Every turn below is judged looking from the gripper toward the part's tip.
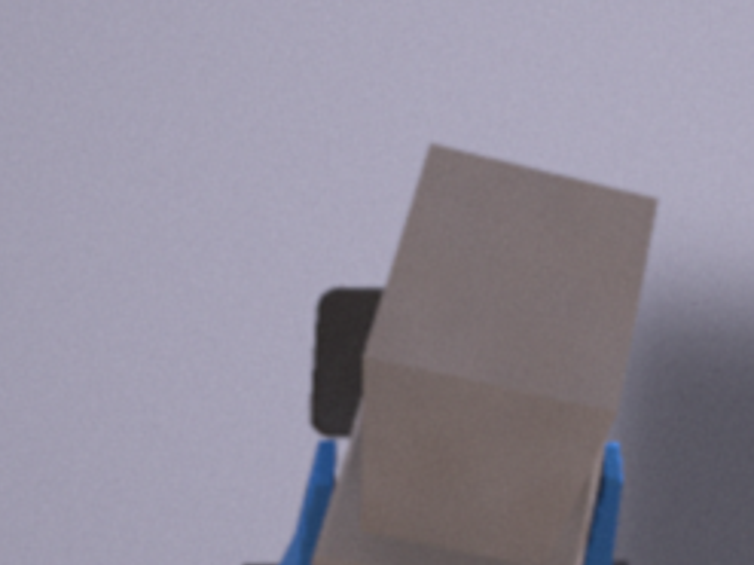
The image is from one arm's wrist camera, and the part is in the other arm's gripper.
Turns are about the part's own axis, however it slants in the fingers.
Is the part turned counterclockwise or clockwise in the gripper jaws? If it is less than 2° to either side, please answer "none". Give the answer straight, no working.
Counterclockwise

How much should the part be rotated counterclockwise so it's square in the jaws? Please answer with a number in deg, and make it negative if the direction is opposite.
-12
